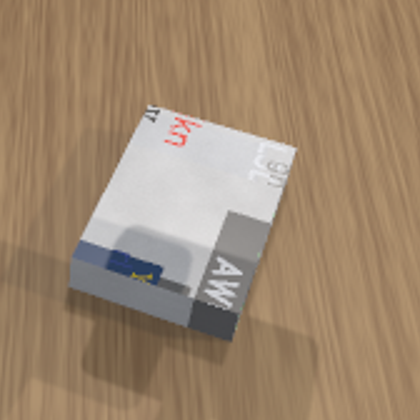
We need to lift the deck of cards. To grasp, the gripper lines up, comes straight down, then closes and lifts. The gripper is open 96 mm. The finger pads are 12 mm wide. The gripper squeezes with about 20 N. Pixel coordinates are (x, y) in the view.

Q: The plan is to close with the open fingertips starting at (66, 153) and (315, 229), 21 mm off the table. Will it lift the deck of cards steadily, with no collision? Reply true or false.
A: false
